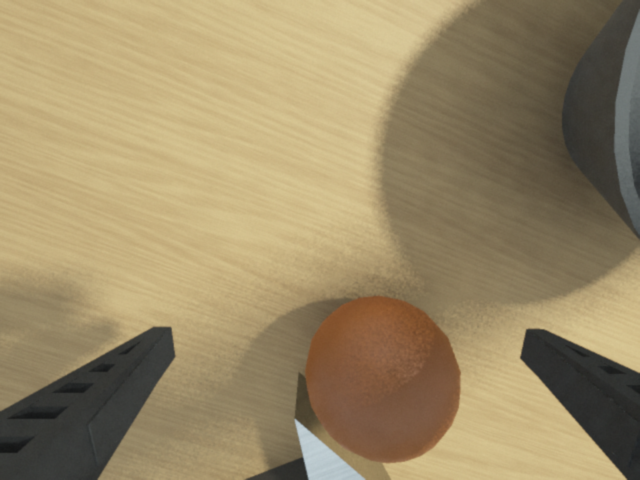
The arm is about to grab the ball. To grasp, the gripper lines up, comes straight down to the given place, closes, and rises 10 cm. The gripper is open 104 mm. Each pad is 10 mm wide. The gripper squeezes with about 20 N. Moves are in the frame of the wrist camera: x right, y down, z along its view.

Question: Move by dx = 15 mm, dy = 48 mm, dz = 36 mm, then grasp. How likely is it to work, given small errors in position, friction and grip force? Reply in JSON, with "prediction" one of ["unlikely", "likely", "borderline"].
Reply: {"prediction": "borderline"}

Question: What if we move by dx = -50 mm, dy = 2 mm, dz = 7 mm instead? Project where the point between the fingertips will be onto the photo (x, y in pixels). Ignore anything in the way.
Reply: [190, 342]

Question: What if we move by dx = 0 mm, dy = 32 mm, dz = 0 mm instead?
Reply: [349, 448]

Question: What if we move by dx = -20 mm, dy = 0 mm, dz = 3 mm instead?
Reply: [283, 339]

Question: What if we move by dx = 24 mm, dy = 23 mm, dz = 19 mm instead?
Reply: [411, 389]
